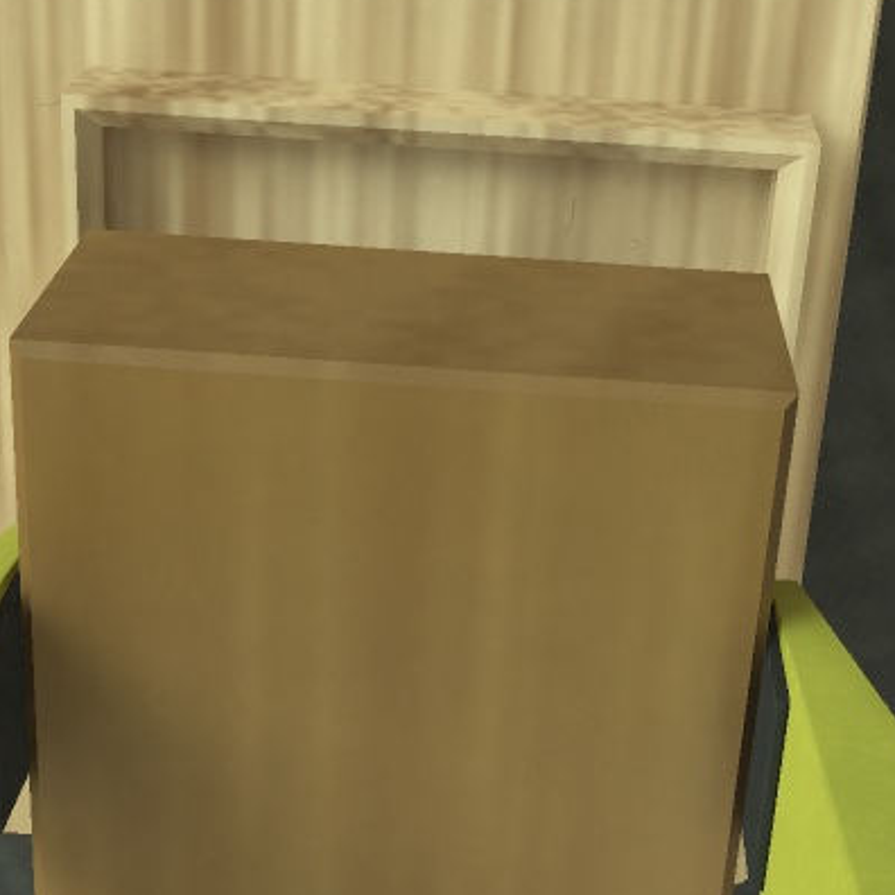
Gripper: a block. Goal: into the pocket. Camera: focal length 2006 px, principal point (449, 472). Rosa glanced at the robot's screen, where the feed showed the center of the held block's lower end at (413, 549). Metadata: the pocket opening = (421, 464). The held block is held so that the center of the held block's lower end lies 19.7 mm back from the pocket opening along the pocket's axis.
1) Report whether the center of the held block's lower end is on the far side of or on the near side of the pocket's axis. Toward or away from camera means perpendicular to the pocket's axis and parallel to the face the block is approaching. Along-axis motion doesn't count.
Near side
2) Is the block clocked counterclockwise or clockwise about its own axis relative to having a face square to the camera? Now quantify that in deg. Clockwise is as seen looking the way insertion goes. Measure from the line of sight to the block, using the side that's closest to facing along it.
Counterclockwise, 6 degrees
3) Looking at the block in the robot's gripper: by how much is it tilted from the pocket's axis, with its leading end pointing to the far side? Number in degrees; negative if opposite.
0
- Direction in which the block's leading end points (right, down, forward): [0.06, -0.42, 0.91]
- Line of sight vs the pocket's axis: 25 degrees
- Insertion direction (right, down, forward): [0.06, -0.42, 0.91]
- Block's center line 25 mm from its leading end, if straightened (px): (387, 702)
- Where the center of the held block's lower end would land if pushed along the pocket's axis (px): (429, 454)
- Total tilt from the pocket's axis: 0 degrees
